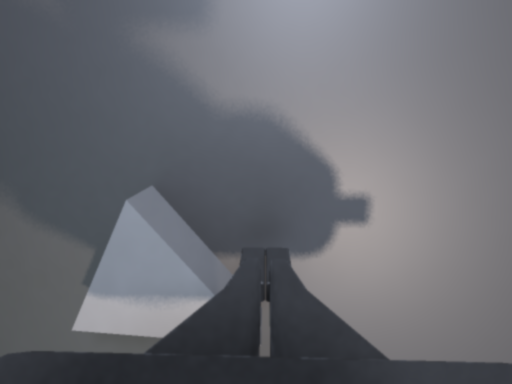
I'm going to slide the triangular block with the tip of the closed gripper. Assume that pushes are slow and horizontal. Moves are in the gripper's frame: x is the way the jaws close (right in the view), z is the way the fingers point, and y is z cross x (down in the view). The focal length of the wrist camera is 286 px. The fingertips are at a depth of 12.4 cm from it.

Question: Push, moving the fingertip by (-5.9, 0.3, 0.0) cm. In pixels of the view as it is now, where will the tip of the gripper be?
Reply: (132, 261)

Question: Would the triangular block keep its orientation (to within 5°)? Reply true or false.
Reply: false
